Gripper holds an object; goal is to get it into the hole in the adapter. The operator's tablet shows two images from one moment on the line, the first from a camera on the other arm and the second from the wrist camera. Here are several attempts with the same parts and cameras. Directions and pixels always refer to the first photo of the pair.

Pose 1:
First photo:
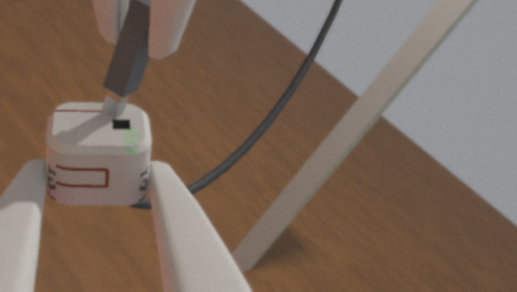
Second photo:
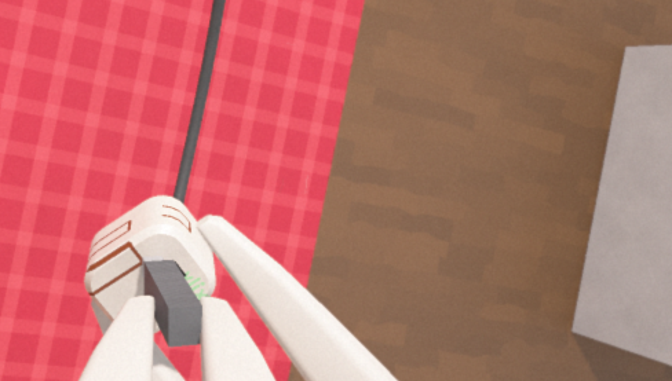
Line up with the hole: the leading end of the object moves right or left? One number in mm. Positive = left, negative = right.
-2
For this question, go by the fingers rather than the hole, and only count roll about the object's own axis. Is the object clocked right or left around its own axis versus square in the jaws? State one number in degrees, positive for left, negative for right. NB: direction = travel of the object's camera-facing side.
-1
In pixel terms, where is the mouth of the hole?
(121, 124)
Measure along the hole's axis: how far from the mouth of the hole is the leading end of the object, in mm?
1 mm

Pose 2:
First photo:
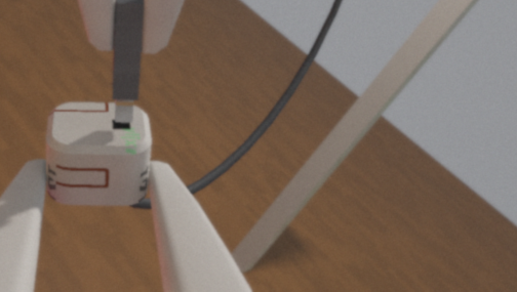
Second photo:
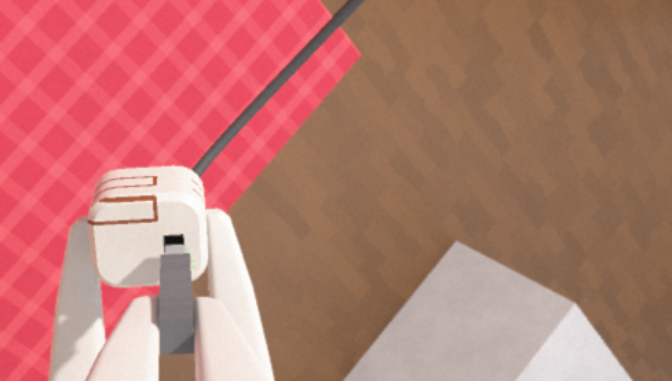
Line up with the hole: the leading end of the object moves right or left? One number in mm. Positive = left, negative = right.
0
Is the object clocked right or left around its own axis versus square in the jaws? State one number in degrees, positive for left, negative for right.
-4
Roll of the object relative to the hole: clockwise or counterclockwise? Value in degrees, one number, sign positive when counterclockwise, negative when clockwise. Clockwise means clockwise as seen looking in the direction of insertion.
-1
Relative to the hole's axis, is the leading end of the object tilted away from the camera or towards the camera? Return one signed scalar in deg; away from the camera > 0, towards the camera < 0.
0
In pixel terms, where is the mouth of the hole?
(121, 124)
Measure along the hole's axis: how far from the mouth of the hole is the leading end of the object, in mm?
3 mm

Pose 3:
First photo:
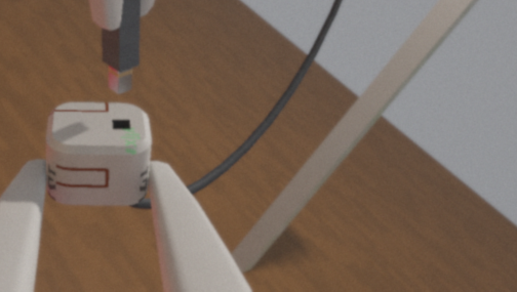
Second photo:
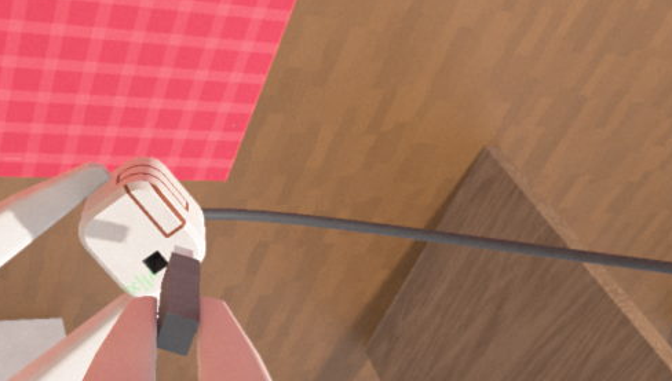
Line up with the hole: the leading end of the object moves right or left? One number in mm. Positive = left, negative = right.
-1
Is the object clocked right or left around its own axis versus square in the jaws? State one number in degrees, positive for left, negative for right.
16
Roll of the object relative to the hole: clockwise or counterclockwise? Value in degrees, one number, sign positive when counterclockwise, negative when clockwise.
34
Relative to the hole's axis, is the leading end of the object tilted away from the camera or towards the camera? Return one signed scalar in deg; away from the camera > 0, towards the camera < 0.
0
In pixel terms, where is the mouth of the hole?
(121, 124)
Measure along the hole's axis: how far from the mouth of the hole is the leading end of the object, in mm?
6 mm

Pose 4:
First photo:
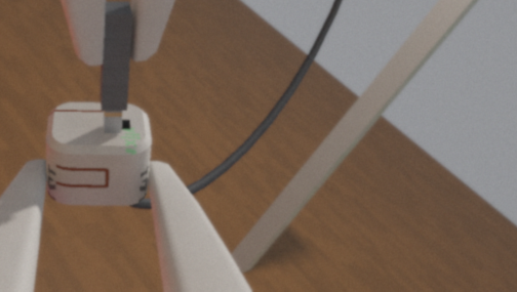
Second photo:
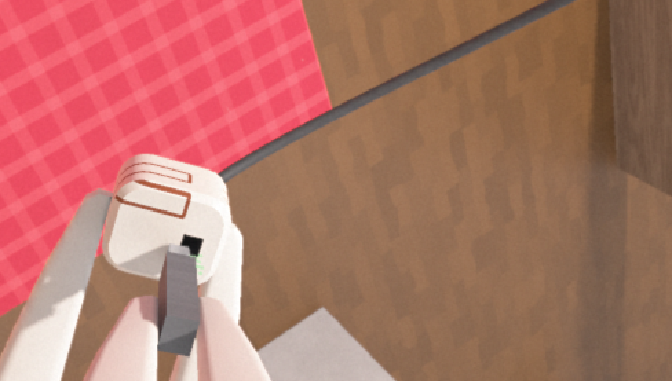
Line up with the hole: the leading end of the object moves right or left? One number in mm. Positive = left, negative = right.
-2
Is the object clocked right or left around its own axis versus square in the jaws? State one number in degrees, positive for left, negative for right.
12
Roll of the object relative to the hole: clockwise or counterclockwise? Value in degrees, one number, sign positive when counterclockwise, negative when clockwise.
3
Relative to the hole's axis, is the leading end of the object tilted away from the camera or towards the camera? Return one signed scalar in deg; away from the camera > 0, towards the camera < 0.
0
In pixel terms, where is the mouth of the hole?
(121, 124)
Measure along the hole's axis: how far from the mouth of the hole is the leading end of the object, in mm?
0 mm

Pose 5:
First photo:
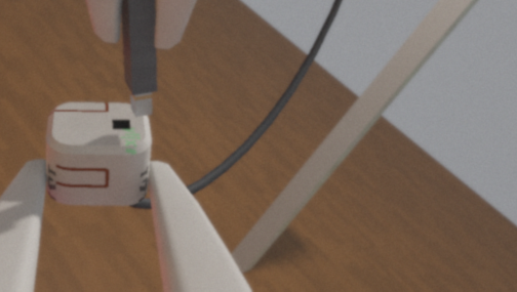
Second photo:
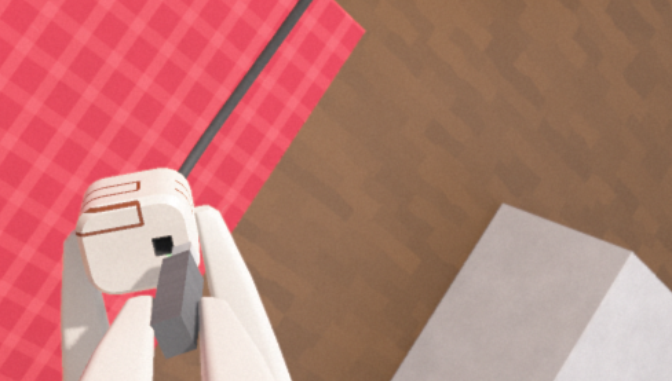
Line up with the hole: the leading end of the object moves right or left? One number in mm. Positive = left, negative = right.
5
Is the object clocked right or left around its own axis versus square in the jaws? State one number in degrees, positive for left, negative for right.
-25
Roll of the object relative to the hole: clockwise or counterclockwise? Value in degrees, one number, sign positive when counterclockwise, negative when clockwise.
12
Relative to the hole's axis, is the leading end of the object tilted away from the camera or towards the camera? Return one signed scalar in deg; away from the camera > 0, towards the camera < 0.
1
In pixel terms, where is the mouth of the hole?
(121, 124)
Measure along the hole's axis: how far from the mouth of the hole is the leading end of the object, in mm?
4 mm

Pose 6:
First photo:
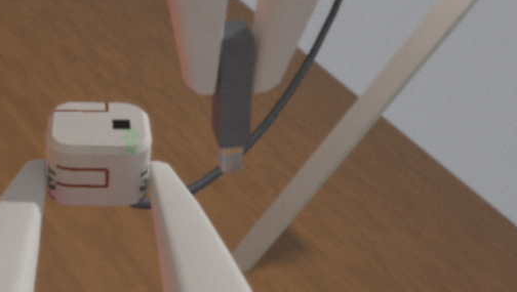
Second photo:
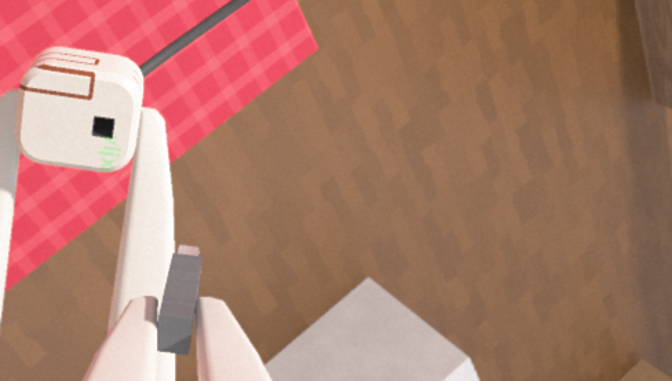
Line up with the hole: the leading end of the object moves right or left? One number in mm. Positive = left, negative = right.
24
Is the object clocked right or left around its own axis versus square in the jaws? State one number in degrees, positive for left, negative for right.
4
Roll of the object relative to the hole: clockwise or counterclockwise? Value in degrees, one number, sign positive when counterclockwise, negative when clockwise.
3
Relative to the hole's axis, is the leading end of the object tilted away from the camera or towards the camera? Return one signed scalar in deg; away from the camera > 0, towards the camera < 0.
1
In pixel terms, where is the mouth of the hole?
(121, 124)
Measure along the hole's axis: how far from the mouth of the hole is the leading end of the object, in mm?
6 mm
